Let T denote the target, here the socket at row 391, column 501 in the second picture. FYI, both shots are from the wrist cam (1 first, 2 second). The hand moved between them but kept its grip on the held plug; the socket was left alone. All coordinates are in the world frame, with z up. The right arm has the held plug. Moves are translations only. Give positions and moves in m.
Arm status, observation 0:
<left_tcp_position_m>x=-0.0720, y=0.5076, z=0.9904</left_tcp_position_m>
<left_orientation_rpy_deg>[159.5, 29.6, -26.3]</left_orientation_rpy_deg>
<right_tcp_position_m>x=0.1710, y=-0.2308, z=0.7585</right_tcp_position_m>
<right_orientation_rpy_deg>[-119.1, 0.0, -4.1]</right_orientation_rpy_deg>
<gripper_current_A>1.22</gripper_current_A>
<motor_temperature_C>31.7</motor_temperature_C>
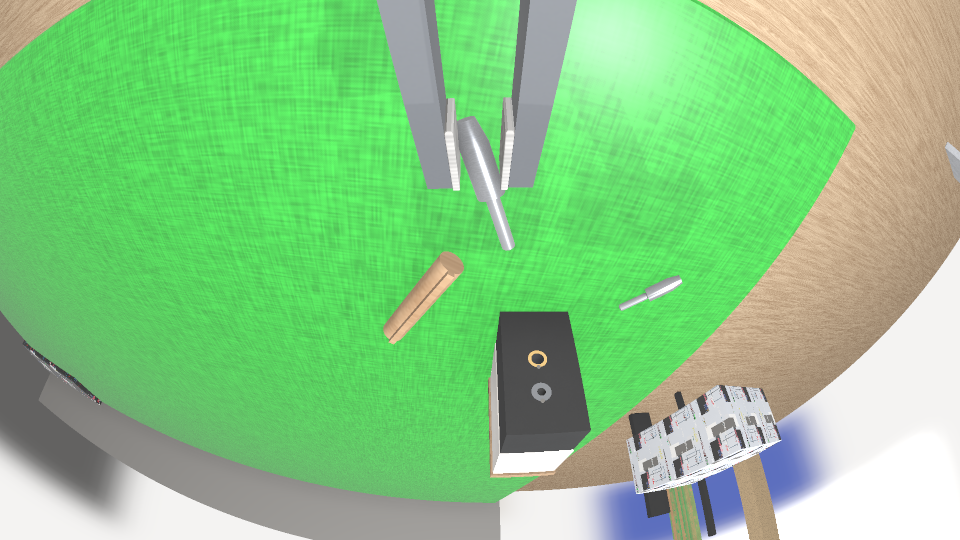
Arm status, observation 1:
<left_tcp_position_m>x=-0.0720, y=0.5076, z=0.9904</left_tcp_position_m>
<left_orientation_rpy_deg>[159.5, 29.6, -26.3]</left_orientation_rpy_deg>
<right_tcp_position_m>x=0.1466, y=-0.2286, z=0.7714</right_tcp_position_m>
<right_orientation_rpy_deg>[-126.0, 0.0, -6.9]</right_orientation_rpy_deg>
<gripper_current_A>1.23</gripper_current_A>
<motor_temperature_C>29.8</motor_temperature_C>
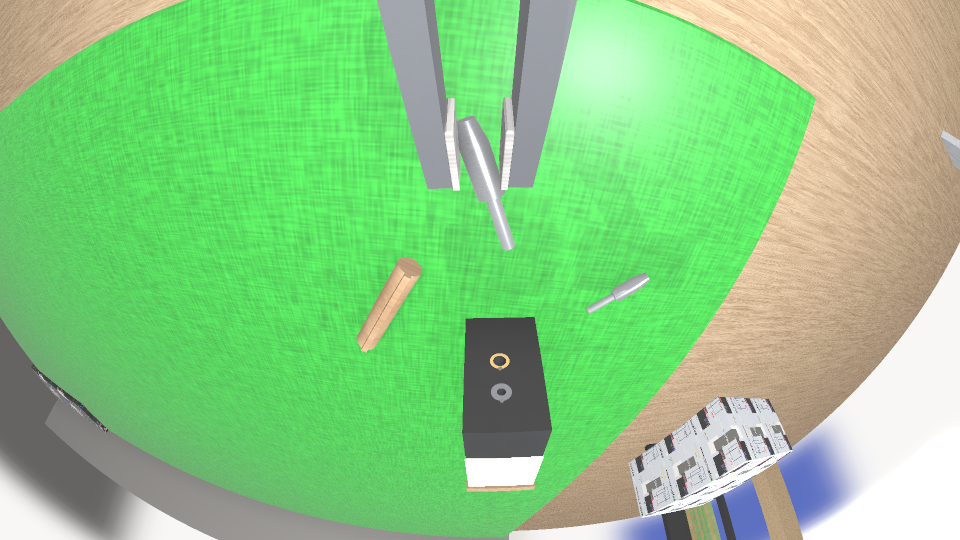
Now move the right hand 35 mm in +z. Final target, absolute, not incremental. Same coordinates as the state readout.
x=0.1466, y=-0.2286, z=0.8064
